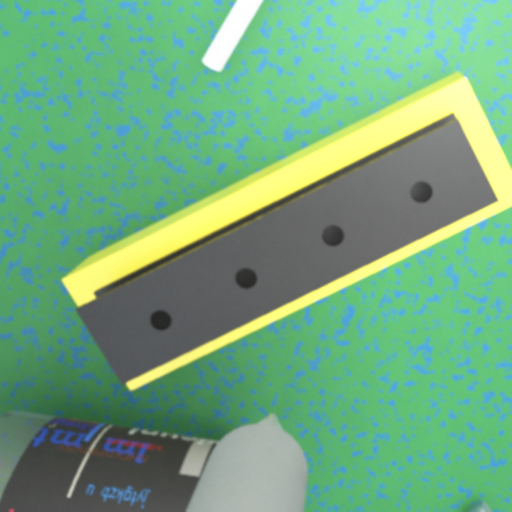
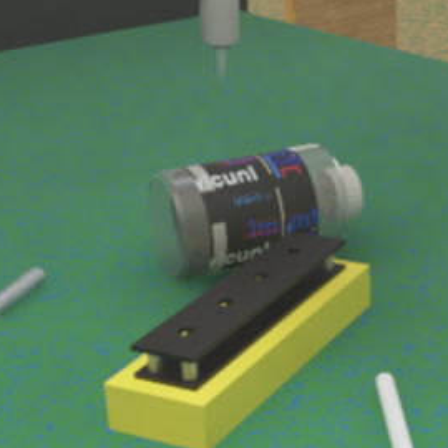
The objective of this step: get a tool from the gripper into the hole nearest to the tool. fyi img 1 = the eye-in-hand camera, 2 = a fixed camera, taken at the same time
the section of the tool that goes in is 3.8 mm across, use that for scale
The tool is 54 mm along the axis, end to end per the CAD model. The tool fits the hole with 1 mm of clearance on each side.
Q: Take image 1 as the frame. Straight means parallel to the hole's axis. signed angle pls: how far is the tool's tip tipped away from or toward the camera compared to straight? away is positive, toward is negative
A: +11.9°
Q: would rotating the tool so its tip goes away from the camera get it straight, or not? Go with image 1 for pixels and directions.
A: no
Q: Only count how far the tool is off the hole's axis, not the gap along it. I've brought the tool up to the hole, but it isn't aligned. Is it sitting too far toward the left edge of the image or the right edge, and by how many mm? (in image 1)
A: The left edge, 2.8 mm
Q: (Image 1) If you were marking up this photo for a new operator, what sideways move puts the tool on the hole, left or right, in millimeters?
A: Right, 2.8 mm
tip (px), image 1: (273, 414)
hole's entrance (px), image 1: (333, 235)
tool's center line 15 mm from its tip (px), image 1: (258, 468)
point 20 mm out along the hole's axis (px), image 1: (326, 266)
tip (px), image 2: (219, 86)
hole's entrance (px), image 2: (226, 302)
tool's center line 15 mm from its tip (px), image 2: (219, 42)
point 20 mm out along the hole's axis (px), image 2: (222, 248)
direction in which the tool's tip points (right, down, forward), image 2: [-0.03, 0.78, 0.63]
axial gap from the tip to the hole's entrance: 7.54 cm
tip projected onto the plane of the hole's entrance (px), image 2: (233, 300)
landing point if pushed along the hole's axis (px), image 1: (322, 233)
